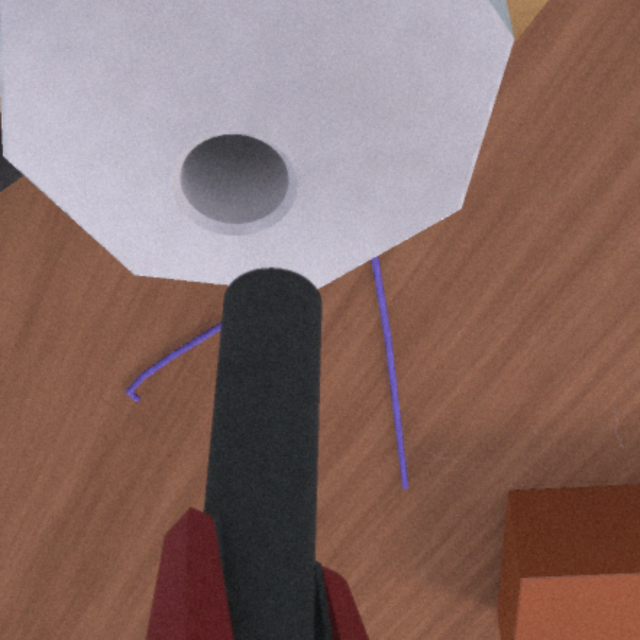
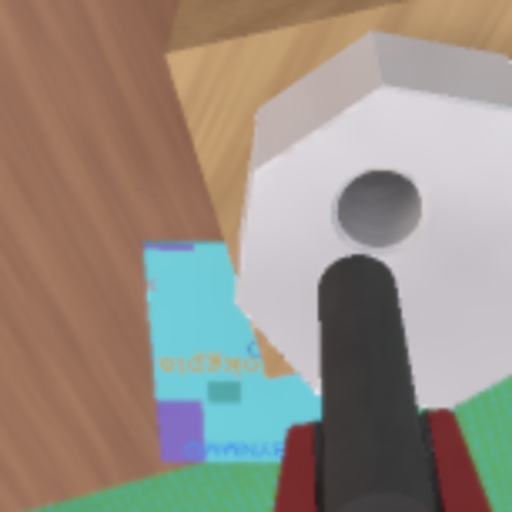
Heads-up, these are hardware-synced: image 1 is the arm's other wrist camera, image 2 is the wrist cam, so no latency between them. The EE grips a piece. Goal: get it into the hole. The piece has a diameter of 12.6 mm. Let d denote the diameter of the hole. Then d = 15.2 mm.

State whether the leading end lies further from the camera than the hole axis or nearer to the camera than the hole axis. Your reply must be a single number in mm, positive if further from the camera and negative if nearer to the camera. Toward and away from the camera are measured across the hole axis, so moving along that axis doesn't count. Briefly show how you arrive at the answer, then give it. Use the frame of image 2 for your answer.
Image 2: leading end at (357, 290), hole at (380, 212)
Image 1: leading end at (272, 303), hole at (234, 185)
Let g be the gap along the axis, d the offset away from image 2's camera, and s the offset to the right in image 2
s ≈ -5.6 mm
In image 2 it looks 11.5 mm out along the axis: 0.45 g + 0.89 d + 0.03 s = 11.5
In image 1 it looks 14.4 mm out along the axis: 0.6 g - 0.69 d - 0.4 s = 14.4
Solving: g = 22.3 mm, d = 1.8 mm
So: 1.8
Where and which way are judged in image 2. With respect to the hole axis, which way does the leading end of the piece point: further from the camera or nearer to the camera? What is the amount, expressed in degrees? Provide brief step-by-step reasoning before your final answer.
If it were straight, the piece would be seen about 31° from end-on
It's seen about 28° from end-on
Its back end leans 31 - 28 = 3° nearer to the camera, so its leading end points further from the camera
So: Further, 3°
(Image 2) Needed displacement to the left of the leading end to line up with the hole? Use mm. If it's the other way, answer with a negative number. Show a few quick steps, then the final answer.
Leading end at (357, 290), hole at (380, 212)
Gap along the axis ≈ 22.3 mm
Pushed straight in, it lands at (350, 225)
Its miss has a component of 31.8 px to the left
Scale that way ≈ 5.66 px/mm
Offset = 31.8 / 5.66 = 5.6 mm
So: -5.6
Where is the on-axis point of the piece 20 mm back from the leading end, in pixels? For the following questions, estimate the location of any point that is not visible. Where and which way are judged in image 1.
(265, 424)
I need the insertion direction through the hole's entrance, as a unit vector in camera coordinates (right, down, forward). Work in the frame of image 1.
[0.02, -0.77, 0.64]
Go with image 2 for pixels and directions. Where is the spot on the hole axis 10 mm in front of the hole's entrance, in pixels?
(384, 239)
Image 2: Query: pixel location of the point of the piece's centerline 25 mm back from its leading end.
(365, 373)
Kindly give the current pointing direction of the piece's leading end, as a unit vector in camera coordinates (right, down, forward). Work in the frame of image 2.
[-0.06, -0.52, 0.85]
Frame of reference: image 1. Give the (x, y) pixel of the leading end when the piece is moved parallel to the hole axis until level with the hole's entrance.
(274, 196)
